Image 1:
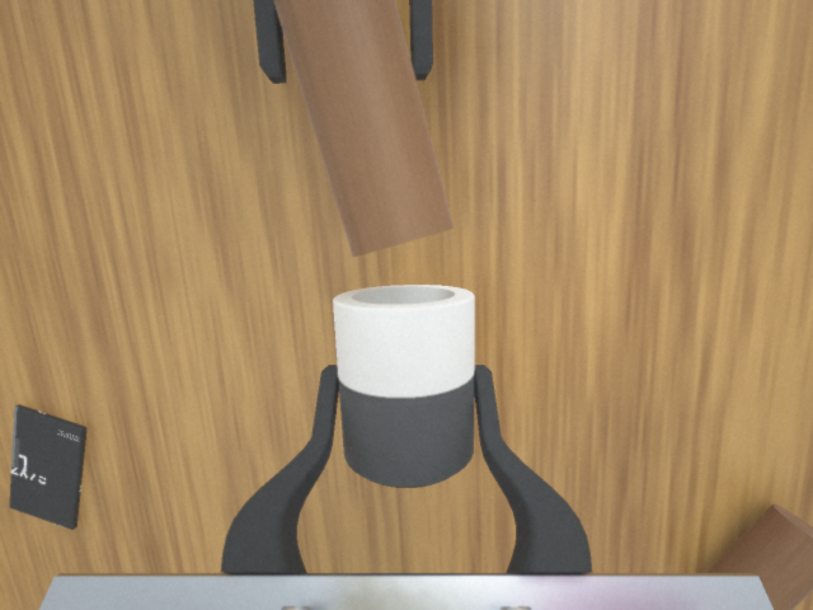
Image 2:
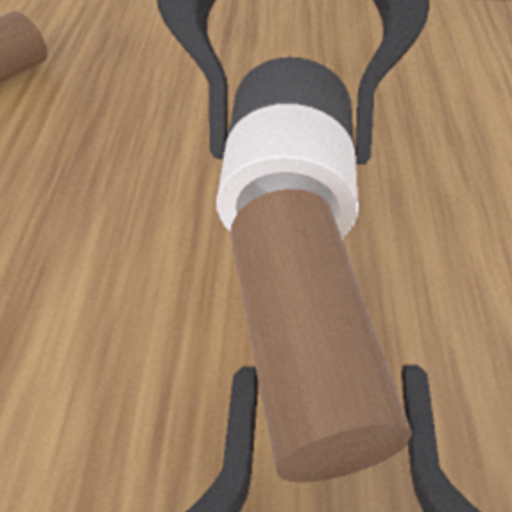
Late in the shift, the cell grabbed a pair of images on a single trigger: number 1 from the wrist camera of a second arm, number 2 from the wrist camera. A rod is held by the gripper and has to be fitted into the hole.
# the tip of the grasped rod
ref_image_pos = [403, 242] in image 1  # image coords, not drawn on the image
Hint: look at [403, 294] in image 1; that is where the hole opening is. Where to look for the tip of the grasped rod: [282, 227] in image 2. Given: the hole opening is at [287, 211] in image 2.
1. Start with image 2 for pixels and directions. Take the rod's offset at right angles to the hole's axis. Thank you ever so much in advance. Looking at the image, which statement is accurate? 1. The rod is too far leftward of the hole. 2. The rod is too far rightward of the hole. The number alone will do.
1
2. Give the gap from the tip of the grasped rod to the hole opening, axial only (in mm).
12.6
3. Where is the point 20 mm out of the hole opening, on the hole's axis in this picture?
[284, 277]
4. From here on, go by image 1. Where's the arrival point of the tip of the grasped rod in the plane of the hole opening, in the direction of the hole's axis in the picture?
[405, 300]
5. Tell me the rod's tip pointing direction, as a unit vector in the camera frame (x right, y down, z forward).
[0.27, 0.95, 0.17]
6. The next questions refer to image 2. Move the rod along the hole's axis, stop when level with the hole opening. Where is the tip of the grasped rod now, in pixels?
[285, 187]
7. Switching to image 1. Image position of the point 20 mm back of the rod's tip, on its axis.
[376, 147]
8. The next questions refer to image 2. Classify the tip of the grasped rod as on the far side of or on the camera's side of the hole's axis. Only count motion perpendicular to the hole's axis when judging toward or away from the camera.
Camera's side
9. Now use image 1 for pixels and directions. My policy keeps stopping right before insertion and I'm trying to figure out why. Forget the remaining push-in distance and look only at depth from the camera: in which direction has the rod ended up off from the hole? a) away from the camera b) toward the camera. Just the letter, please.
b
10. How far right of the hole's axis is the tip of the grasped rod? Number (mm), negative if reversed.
0.3
